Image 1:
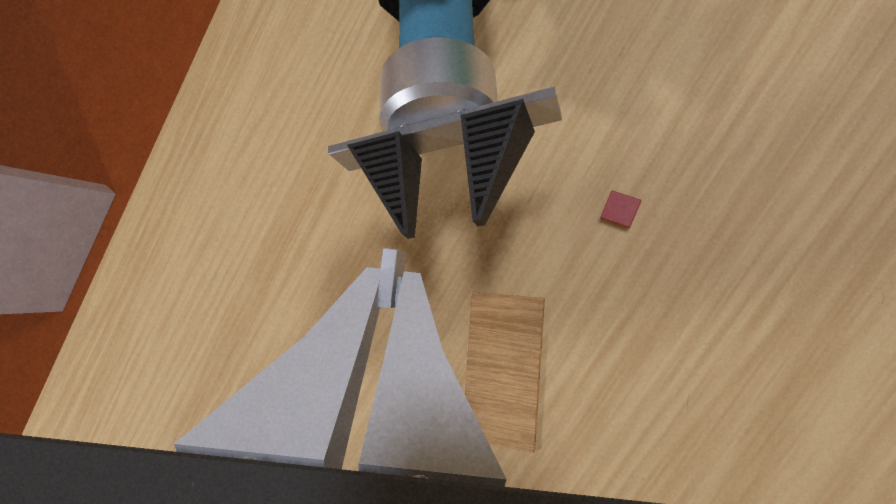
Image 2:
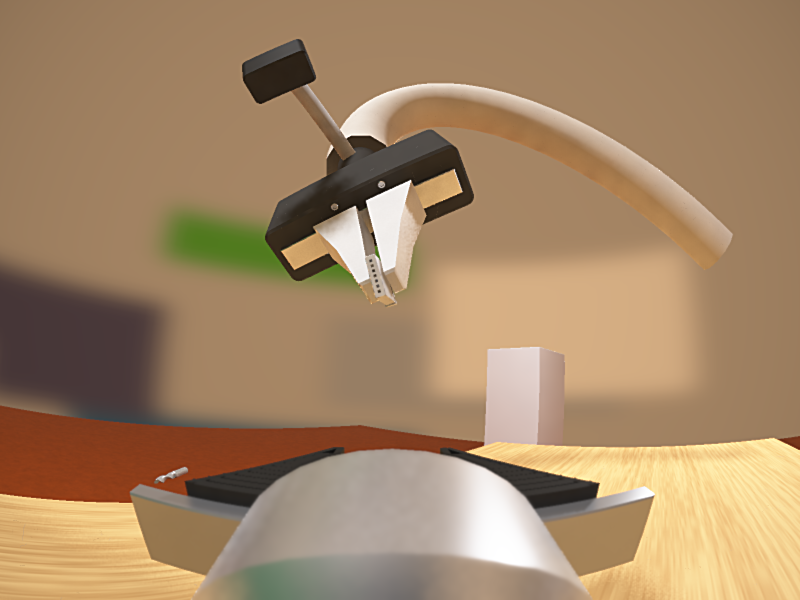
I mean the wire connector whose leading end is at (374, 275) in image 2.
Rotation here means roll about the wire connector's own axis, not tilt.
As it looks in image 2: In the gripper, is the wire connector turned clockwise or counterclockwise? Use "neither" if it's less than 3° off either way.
clockwise
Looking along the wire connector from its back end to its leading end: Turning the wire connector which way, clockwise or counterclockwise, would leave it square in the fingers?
clockwise
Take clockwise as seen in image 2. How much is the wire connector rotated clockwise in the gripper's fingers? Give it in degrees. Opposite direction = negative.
5.4
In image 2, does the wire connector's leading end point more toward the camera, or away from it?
toward
